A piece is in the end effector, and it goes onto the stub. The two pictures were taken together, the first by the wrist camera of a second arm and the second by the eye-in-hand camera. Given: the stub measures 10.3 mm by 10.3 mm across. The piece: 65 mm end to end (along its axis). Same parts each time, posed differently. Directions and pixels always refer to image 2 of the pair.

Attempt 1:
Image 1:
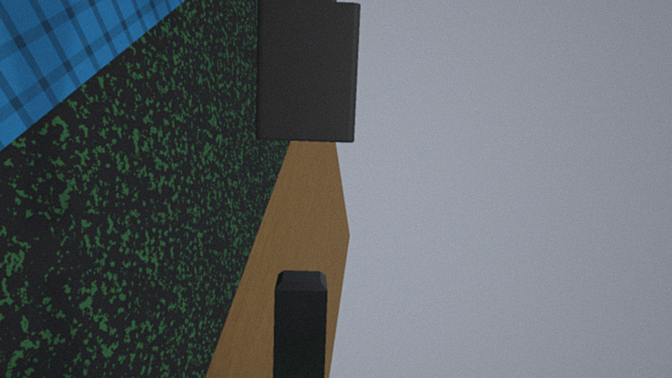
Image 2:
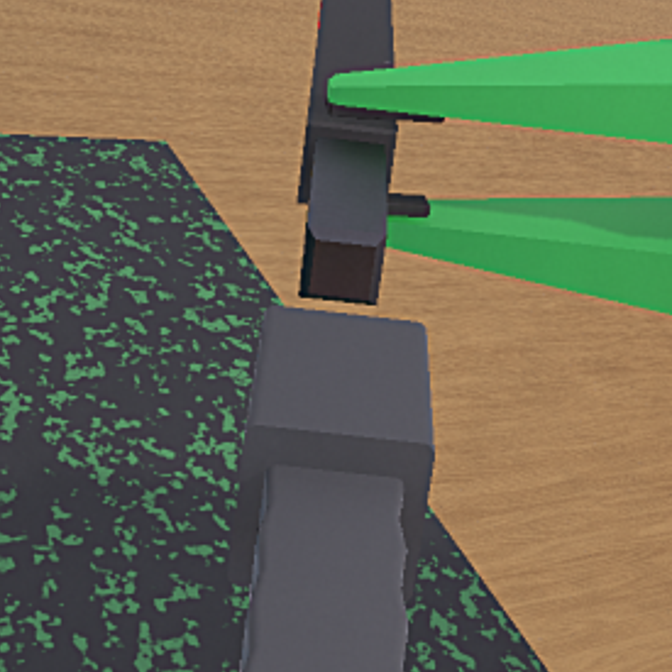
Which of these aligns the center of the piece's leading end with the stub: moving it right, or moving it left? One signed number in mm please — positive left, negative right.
0.0
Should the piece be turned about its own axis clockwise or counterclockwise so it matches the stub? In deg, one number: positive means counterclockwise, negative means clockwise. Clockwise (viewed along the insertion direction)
0
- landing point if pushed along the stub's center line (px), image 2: [342, 270]

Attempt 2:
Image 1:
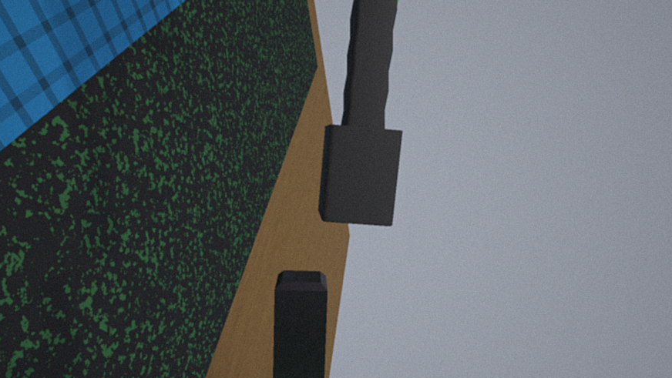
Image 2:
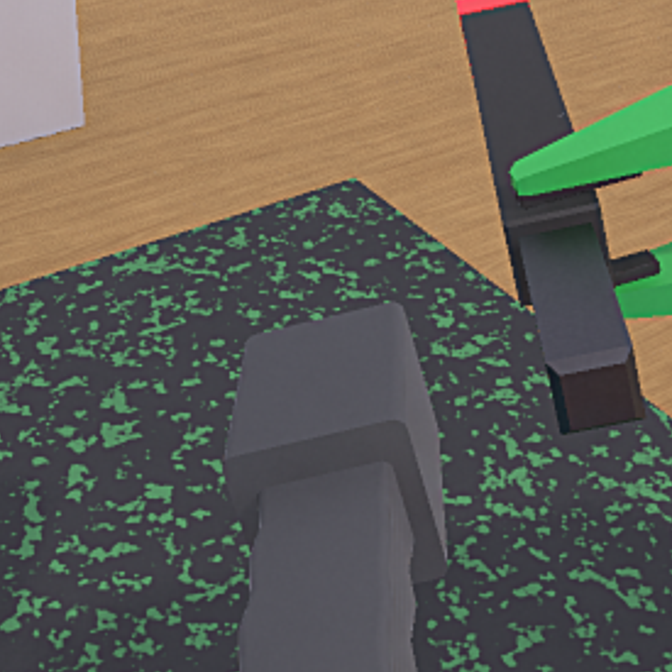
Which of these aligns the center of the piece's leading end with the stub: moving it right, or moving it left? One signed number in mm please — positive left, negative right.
-28.3
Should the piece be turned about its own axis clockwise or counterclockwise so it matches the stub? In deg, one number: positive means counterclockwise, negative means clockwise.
-2
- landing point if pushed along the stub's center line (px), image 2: [344, 349]

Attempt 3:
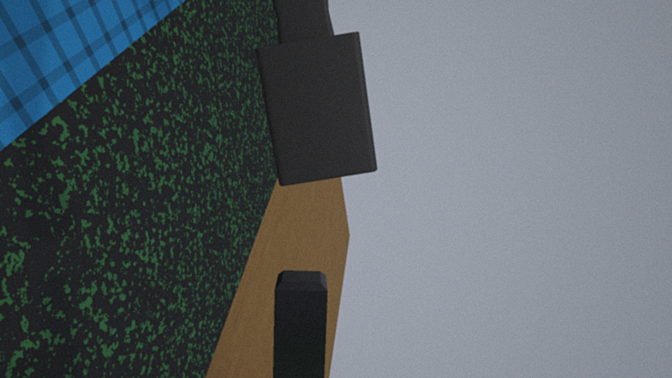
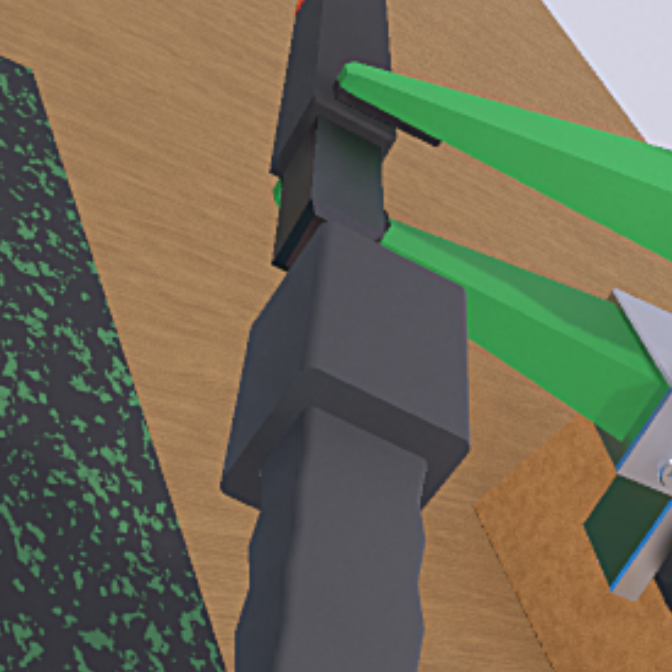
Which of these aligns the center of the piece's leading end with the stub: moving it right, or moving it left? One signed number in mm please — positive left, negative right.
3.5
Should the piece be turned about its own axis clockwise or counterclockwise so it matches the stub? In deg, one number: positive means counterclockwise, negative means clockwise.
1
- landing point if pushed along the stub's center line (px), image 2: [357, 231]

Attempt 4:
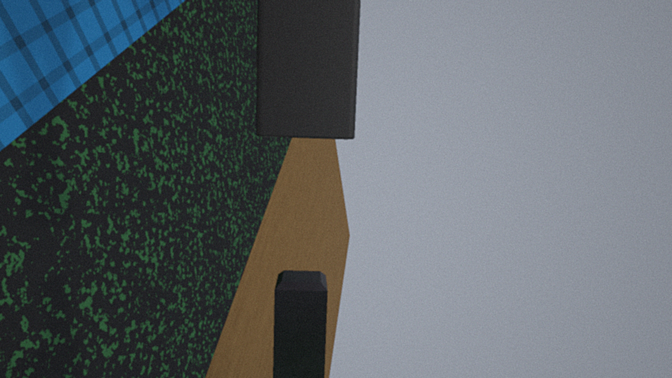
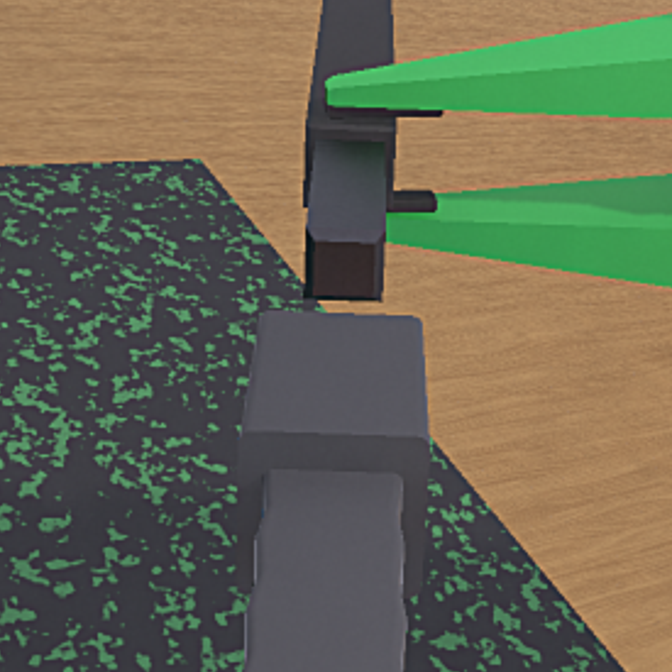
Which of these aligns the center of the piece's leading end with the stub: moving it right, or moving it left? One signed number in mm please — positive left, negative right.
0.0
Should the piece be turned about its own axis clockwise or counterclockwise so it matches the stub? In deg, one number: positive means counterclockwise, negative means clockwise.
0
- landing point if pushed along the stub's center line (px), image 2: [344, 269]

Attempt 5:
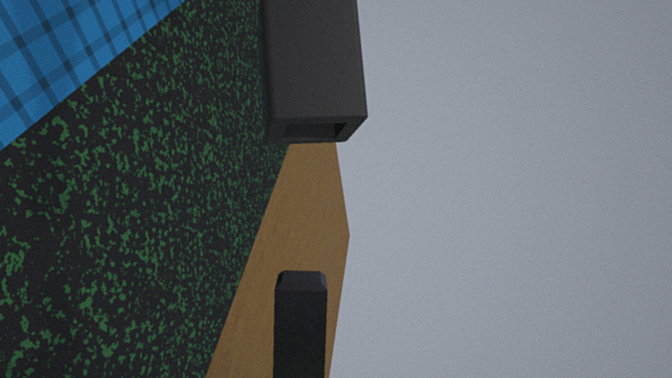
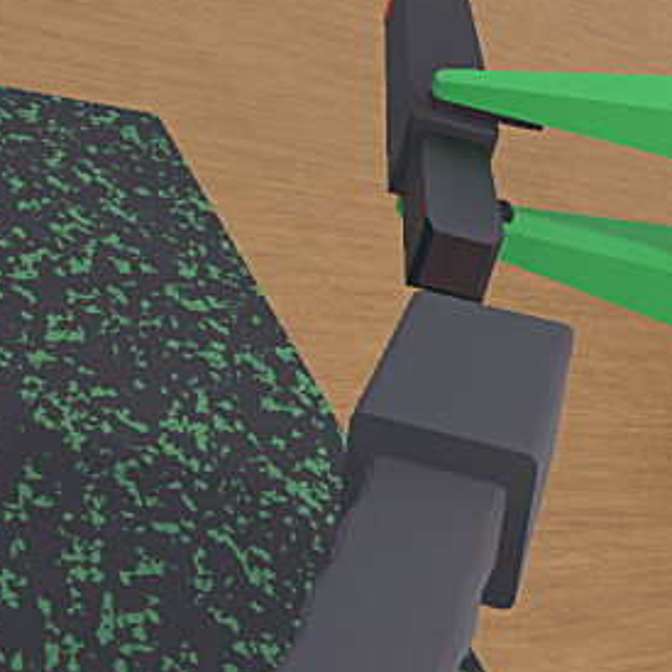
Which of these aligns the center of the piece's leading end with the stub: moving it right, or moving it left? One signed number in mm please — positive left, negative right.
1.6
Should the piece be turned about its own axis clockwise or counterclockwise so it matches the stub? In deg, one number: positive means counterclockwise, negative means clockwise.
-9
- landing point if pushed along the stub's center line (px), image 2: [466, 257]
